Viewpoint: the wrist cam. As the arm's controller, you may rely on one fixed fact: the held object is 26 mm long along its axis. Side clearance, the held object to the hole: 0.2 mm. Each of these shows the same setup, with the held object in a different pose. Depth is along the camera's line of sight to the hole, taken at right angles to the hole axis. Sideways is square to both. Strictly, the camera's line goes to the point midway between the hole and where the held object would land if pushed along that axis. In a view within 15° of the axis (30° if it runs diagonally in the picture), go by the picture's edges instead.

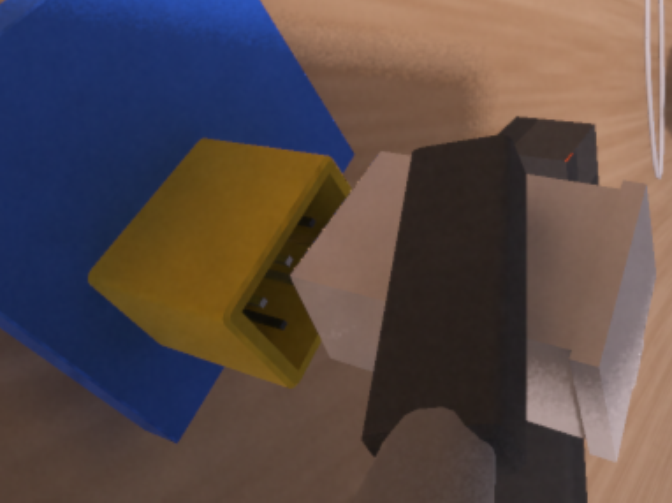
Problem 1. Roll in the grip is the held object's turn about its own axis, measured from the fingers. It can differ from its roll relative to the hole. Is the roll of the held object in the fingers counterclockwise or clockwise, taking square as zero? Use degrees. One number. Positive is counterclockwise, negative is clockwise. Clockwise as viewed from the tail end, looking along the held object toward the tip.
-9
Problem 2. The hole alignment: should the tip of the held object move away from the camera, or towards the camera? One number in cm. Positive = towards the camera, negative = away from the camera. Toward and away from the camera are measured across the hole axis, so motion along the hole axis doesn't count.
-0.35

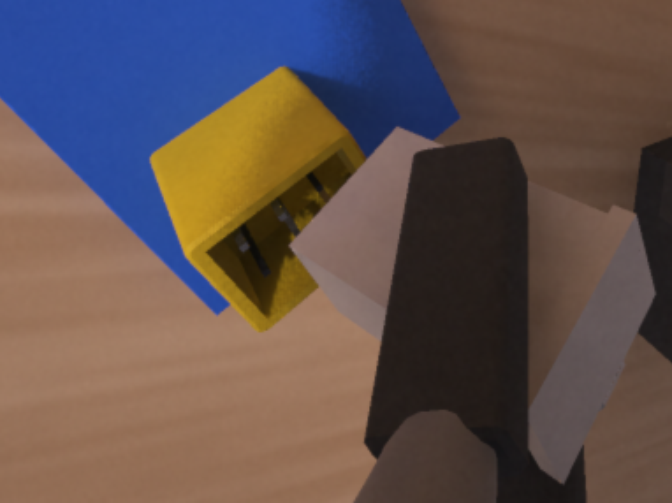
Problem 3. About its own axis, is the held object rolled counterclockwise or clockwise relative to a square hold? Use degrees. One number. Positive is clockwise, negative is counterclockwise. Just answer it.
+1
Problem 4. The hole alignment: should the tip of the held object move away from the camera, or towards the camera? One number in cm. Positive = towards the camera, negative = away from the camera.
-0.02

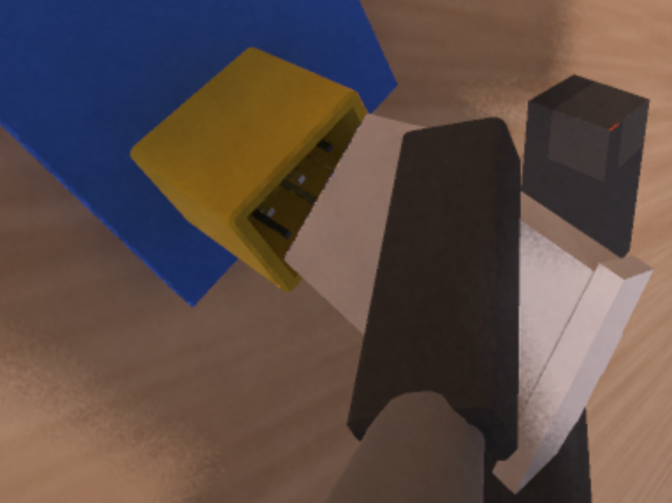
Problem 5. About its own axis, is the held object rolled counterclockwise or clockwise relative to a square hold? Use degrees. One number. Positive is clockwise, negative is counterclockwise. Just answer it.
-31
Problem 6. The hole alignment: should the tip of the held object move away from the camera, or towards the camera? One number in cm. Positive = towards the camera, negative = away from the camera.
-0.46

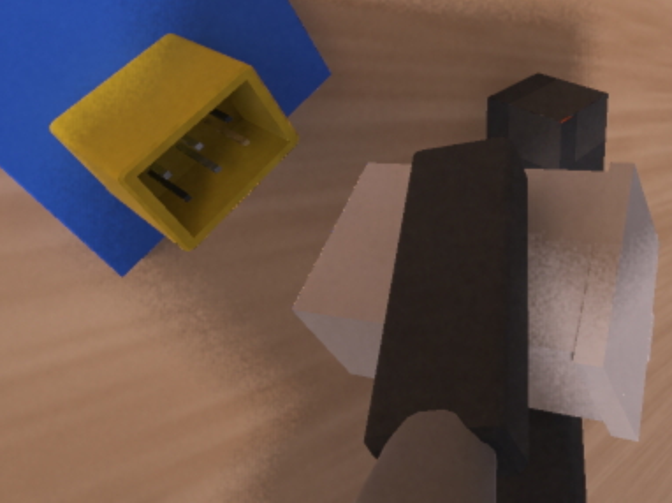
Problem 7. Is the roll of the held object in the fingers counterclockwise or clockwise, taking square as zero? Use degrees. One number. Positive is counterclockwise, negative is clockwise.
0
